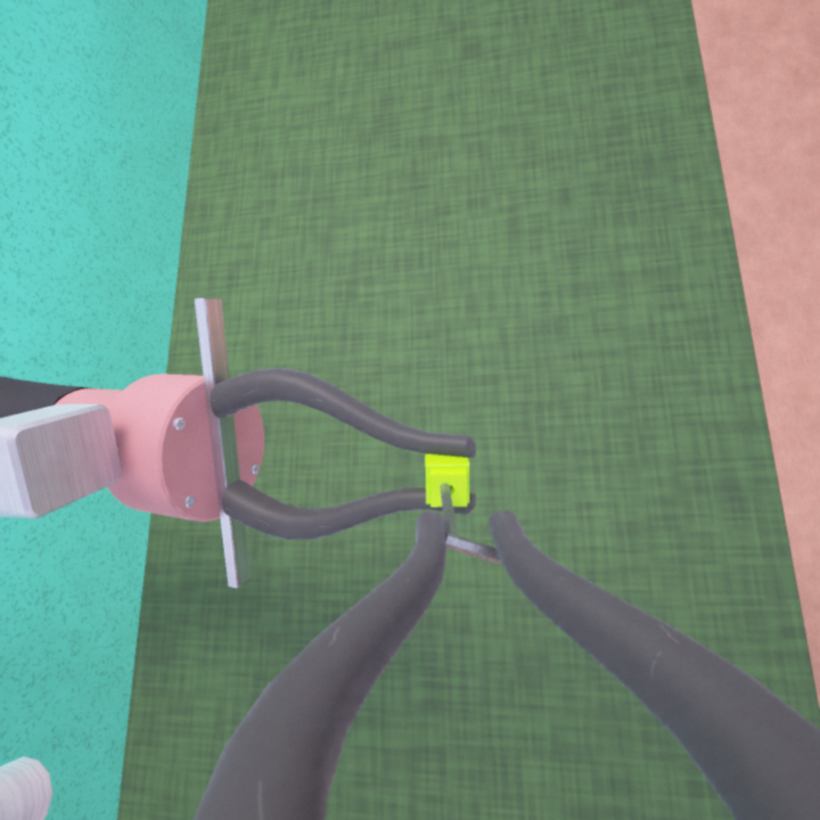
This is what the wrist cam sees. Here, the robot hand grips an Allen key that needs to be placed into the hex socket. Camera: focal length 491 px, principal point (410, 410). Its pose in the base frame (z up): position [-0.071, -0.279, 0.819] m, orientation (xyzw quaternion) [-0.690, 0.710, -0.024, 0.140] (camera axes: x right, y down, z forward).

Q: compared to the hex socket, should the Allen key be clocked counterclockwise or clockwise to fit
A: counterclockwise
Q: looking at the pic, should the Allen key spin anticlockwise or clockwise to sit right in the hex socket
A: anticlockwise
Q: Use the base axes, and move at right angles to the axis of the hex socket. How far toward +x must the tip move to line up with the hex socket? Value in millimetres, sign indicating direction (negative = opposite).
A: -2
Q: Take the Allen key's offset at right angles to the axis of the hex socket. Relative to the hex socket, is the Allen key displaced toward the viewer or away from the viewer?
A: Toward the viewer
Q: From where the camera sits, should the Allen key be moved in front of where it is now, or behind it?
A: behind
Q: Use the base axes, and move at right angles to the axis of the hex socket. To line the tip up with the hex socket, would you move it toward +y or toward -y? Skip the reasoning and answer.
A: -y
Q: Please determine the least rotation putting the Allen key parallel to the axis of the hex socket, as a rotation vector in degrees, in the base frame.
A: [0, 0, 0]
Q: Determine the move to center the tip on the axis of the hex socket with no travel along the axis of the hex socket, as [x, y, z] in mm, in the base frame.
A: [-2.0, -1.3, -1.2]
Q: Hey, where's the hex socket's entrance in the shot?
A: (448, 490)
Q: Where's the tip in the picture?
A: (444, 487)
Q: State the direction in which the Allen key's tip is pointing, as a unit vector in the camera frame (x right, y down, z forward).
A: [0.02, -0.22, 0.98]
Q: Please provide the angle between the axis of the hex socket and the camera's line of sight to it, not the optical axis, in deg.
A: 22
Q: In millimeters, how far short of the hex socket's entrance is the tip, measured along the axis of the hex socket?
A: 3 mm
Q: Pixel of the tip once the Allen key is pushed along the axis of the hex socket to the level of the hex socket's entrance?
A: (444, 484)
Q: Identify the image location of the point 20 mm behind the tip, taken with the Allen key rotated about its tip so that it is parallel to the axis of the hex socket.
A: (448, 512)
